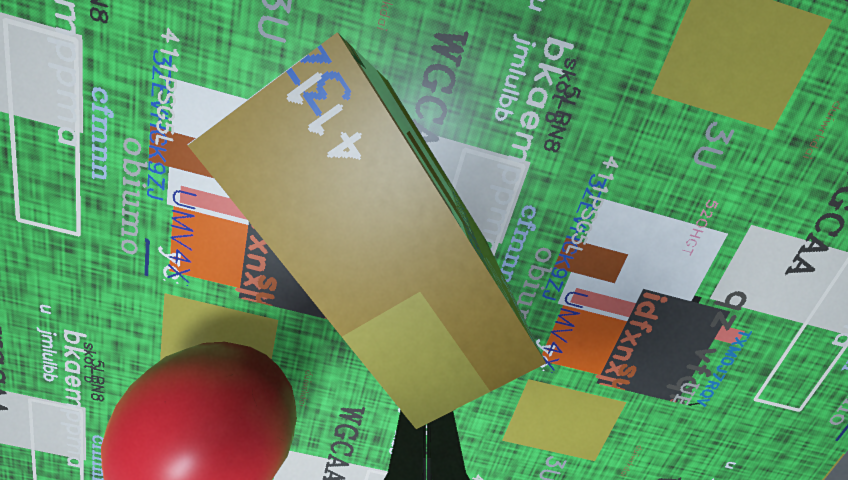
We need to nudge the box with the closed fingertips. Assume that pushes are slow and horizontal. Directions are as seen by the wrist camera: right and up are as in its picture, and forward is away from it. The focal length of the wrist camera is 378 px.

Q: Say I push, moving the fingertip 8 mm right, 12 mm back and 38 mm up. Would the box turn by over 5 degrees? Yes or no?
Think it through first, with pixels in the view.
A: The push goes from (426, 427) to (456, 314).
In the view, it goes mostly up.
The center of mass is at (398, 211). Projected to the push's height, it's at (394, 224).
The push's line passes right of the center of mass.
Pushing up, right of the center of mass, turns it counterclockwise.
Answer: Yes

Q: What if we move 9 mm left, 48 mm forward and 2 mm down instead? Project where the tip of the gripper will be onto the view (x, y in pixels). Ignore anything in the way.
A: (406, 377)

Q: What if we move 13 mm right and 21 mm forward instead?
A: (461, 400)

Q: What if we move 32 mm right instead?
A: (528, 427)

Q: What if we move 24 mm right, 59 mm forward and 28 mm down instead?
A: (476, 425)

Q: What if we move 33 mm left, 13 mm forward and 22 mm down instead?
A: (333, 470)

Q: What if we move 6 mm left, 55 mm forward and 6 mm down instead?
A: (413, 380)

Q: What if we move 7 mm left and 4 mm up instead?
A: (403, 413)
